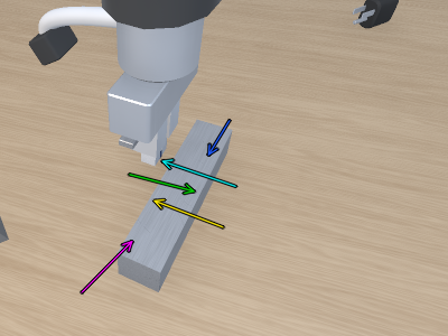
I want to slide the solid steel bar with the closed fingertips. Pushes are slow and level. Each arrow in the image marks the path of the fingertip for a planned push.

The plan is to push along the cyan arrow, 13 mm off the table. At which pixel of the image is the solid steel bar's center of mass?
(180, 196)

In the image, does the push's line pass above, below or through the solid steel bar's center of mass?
Above it

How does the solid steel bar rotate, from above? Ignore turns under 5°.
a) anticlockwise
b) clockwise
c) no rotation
a
